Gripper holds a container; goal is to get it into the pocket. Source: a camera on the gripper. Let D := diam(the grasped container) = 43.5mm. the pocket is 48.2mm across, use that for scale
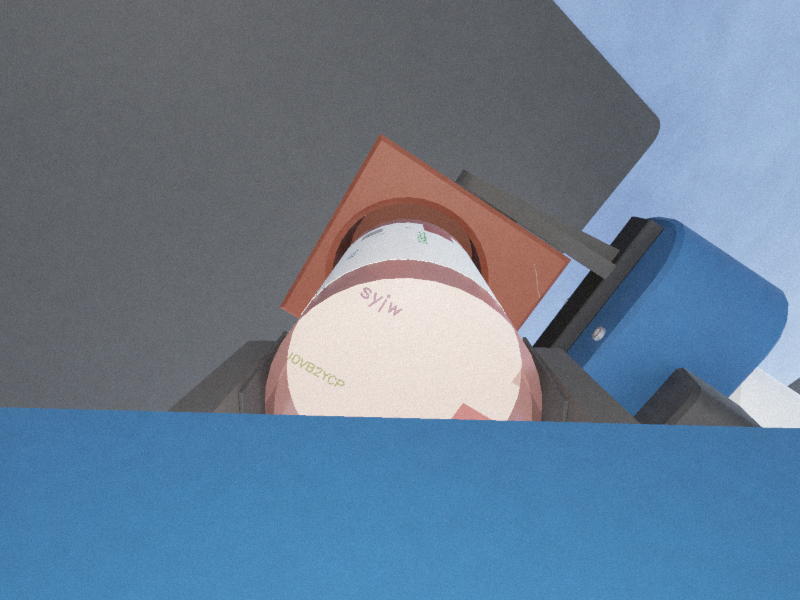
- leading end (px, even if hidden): [405, 287]
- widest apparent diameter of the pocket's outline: 151 px
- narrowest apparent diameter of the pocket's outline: 146 px
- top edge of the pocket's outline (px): [406, 203]
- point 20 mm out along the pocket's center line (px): [402, 296]

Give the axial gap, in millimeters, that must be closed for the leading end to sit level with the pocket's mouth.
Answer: Can't tell exactly from nearly end-on: roughly 0 to 5 mm. A look from the side would help.
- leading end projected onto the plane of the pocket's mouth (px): [406, 286]
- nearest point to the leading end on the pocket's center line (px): [405, 282]
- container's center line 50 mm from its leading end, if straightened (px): [395, 341]

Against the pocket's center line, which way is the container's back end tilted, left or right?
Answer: right

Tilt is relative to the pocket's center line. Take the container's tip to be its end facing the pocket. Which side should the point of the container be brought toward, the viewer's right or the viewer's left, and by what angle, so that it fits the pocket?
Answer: The viewer's right, 2°

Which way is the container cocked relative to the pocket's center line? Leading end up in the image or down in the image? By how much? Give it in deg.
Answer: up, 1 degree

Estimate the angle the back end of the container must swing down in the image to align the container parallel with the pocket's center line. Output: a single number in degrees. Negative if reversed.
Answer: -1

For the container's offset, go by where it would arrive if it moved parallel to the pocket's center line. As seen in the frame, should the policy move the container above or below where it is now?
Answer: Above

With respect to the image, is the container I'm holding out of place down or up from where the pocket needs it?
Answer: down
